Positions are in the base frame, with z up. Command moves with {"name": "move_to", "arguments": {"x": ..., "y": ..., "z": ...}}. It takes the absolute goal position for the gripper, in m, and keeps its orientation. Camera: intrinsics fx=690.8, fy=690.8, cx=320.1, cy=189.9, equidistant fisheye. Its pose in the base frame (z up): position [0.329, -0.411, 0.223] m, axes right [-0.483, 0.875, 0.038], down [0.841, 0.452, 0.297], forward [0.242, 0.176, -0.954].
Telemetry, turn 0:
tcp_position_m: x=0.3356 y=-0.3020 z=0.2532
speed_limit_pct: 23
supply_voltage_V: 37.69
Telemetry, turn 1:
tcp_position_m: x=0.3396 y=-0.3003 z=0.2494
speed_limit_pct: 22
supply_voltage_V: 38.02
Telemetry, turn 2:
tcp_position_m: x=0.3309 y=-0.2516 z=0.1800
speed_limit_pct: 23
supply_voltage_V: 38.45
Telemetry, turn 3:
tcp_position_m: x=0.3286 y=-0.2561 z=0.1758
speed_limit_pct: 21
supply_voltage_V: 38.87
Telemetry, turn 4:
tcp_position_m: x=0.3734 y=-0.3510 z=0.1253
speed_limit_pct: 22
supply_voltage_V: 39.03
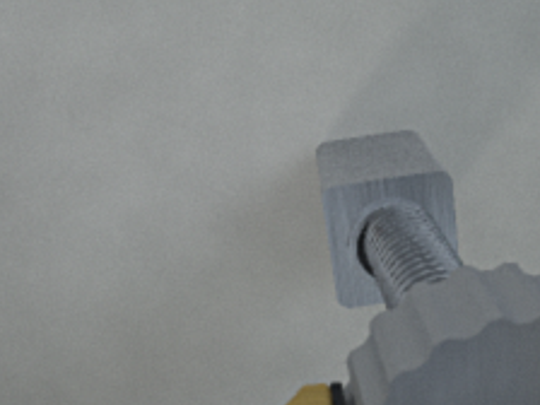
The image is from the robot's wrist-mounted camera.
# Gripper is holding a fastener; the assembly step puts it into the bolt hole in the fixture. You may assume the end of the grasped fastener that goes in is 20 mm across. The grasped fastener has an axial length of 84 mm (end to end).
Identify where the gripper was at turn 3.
x=0.3286 y=-0.2561 z=0.1758
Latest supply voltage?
39.03 V
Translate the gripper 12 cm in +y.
{"name": "move_to", "arguments": {"x": 0.3734, "y": -0.2310, "z": 0.1253}}
